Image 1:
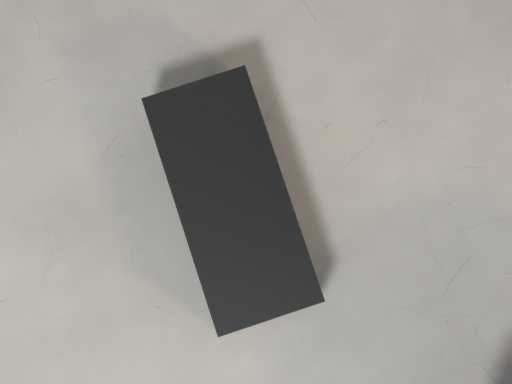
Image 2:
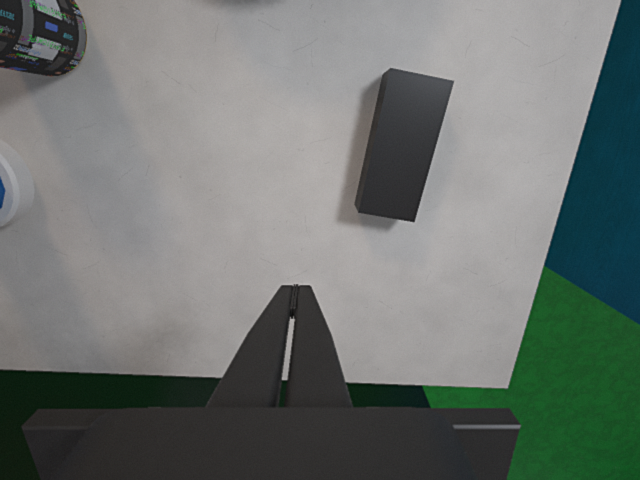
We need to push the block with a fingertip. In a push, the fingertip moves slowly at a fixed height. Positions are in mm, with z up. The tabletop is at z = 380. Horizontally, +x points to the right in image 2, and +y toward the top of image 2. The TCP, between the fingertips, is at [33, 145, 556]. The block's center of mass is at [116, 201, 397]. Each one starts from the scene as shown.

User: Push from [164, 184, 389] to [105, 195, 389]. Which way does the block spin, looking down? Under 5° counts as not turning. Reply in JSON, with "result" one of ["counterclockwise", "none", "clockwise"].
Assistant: {"result": "clockwise"}

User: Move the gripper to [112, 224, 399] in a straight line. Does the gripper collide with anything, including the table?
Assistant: Yes

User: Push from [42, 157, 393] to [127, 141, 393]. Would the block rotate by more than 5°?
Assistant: Yes
